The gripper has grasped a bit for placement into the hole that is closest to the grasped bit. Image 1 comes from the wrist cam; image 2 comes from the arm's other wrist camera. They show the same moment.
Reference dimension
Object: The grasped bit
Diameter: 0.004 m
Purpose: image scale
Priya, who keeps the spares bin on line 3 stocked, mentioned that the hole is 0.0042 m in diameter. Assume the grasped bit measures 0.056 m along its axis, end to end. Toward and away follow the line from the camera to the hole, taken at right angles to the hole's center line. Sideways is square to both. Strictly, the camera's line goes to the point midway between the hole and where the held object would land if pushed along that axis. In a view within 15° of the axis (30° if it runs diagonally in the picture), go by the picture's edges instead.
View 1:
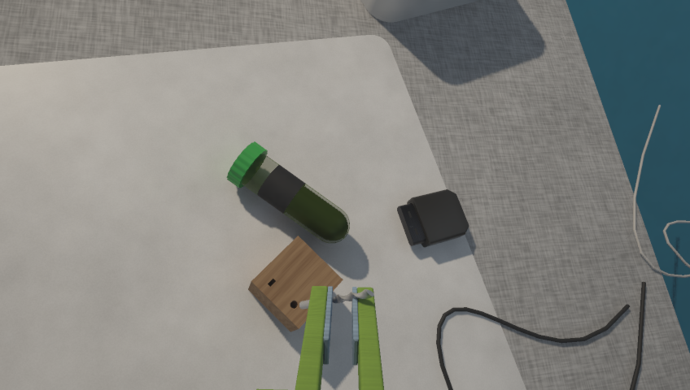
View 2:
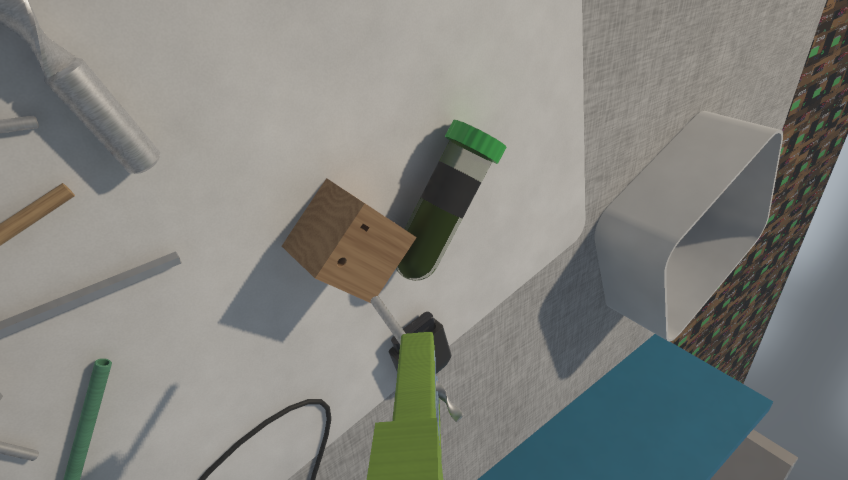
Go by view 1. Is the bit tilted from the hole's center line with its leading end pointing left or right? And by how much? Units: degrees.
left, 19.6 degrees

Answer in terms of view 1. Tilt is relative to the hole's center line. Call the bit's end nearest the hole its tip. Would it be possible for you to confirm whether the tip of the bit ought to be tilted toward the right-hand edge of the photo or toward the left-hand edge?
It ought to be tilted toward the right-hand edge.

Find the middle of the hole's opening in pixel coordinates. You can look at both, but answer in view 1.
(294, 304)

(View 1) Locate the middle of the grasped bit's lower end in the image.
(302, 305)

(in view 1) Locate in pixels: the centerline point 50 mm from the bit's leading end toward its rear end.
(362, 294)

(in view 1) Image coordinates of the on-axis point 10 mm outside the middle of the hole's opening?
(296, 302)

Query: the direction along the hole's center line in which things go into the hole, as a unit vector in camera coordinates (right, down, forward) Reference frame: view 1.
[-0.26, 0.34, 0.90]

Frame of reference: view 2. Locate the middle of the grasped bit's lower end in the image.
(374, 298)

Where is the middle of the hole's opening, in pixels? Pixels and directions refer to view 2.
(341, 262)

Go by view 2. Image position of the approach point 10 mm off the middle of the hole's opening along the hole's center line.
(354, 272)

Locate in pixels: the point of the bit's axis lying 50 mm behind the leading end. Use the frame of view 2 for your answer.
(450, 405)

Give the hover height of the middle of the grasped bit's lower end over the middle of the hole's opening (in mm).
30.5 mm

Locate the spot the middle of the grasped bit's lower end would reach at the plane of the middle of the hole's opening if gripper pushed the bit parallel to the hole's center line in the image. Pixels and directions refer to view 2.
(334, 264)

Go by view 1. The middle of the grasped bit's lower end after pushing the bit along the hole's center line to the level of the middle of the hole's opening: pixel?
(293, 311)

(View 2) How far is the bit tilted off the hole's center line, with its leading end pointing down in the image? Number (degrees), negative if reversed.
-12.1

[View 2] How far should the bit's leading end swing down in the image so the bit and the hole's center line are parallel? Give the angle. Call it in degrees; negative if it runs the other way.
12.1
